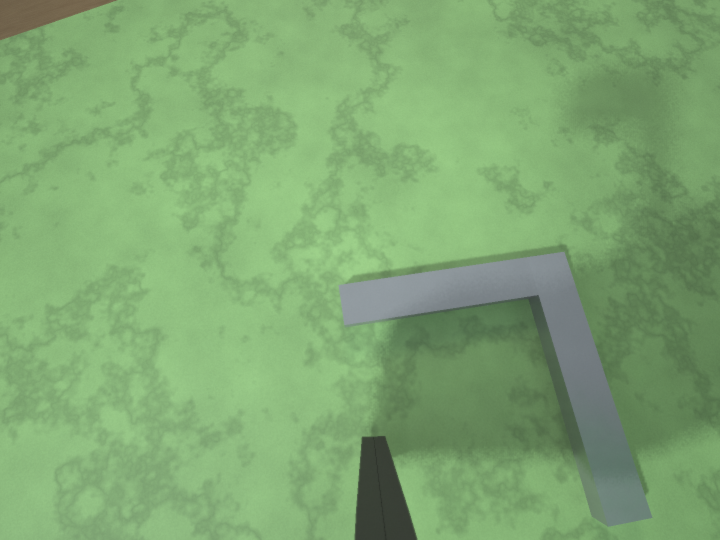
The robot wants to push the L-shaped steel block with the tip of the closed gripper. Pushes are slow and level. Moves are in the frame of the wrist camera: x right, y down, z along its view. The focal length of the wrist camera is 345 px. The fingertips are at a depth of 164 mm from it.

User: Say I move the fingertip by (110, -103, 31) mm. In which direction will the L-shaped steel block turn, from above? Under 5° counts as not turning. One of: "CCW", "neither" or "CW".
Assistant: CW
